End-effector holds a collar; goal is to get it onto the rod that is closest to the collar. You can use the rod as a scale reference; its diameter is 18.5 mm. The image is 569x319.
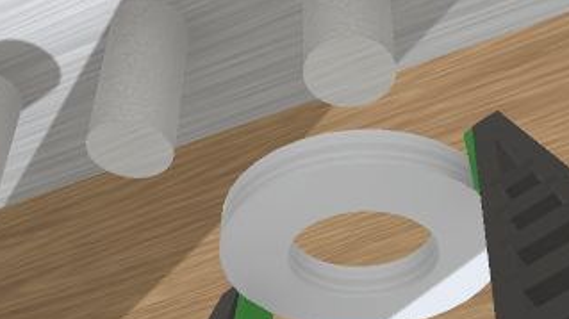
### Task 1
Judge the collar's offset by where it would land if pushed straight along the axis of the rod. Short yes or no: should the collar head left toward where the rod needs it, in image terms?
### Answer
Yes
